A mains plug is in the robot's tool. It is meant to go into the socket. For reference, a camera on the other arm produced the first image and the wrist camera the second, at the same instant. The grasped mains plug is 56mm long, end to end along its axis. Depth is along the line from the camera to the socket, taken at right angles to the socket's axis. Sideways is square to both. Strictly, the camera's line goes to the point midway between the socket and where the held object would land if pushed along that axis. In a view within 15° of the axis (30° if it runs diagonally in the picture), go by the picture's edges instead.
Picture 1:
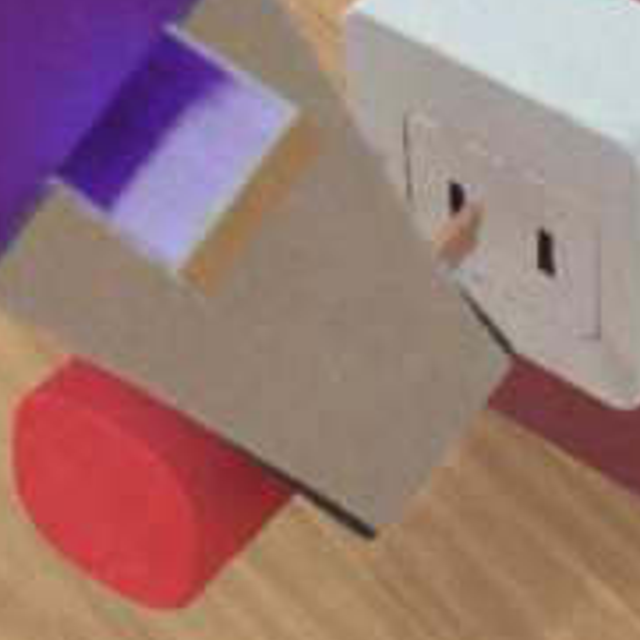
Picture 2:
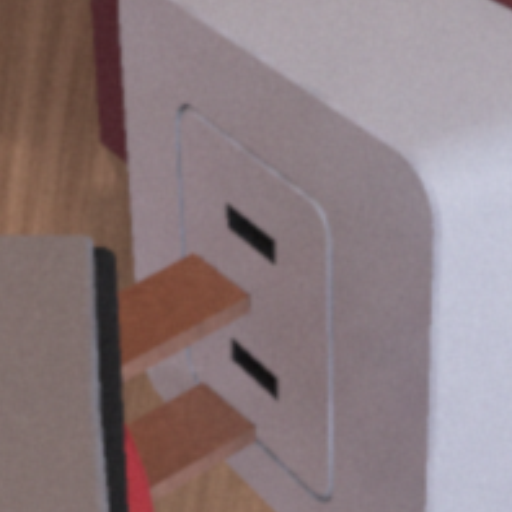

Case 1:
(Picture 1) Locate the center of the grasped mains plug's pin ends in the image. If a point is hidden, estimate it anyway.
[427, 195]
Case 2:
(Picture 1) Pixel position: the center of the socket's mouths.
[501, 228]
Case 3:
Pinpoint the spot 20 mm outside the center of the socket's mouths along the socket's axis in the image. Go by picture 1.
[388, 334]
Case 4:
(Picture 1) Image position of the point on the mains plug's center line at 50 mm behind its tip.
[141, 468]
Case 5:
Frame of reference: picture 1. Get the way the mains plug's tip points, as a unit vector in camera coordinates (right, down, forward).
[0.57, -0.50, 0.66]
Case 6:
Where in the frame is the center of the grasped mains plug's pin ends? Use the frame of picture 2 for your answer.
[229, 346]
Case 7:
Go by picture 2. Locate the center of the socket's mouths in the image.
[252, 302]
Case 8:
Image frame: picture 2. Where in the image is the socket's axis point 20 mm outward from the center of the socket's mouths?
[27, 383]
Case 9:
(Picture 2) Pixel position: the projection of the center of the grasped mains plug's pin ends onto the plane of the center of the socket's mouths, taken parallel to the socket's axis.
[317, 313]
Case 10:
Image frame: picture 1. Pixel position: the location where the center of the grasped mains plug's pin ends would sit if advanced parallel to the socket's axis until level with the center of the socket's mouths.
[470, 156]
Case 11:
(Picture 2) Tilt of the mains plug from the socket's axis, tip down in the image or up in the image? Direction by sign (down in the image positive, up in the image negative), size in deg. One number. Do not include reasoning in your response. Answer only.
-8
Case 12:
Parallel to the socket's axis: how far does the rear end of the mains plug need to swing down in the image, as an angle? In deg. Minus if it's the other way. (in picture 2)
-8
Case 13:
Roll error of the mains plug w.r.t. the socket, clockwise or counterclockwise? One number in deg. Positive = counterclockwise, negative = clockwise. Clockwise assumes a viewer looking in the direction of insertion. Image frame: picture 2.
-6
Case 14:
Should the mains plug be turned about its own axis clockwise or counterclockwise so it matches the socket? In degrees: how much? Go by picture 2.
Counterclockwise, 6 deg
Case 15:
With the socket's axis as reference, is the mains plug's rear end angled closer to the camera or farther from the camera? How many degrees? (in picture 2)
Closer, 2 deg
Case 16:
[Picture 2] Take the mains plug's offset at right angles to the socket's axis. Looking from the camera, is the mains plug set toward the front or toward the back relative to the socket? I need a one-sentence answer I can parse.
It is set toward the front.
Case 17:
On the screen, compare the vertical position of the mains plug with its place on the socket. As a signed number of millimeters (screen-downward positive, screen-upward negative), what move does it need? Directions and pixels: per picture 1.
+8.2 mm
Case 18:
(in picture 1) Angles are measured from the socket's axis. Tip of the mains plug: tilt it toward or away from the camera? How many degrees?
Toward, 8°
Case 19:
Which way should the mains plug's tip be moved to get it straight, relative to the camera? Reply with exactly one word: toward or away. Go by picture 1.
toward
